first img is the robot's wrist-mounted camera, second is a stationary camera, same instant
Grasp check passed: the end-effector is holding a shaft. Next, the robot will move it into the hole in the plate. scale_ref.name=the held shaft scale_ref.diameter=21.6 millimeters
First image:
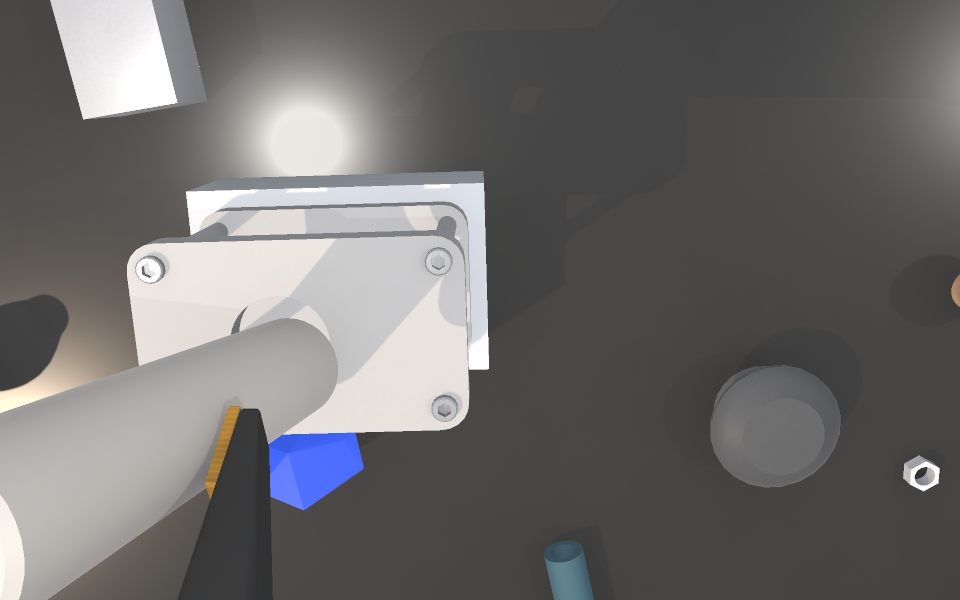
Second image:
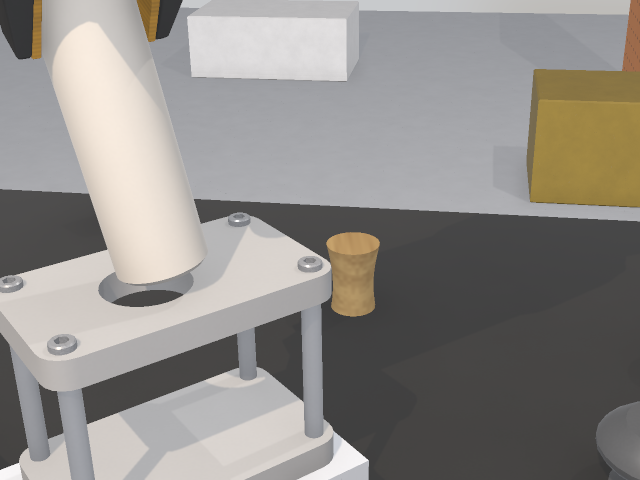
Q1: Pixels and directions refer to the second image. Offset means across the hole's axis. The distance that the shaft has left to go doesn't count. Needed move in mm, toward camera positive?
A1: -2.0 mm
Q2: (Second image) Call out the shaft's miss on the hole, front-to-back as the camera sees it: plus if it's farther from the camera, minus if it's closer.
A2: -2.0 mm
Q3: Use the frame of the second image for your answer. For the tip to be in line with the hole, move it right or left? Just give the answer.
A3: Left
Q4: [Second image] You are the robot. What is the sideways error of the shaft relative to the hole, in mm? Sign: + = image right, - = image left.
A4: +4.4 mm
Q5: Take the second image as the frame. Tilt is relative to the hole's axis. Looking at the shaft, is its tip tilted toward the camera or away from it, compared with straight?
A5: toward
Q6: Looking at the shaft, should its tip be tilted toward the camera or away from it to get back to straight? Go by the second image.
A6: away
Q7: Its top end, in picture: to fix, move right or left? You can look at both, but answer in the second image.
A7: right
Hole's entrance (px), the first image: [280, 344]
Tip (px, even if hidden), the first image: [291, 367]
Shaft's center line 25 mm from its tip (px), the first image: [242, 391]
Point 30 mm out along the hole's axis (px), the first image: [243, 392]
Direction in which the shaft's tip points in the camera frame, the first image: [0.15, -0.11, 0.98]
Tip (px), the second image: [163, 266]
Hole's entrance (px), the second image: [146, 284]
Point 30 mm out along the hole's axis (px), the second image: [133, 163]
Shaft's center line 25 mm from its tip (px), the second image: [132, 165]
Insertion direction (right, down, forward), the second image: [0.02, 0.91, 0.42]
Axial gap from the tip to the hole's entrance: 5.1 mm
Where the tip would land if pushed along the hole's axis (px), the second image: [165, 285]
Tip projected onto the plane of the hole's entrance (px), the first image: [296, 359]
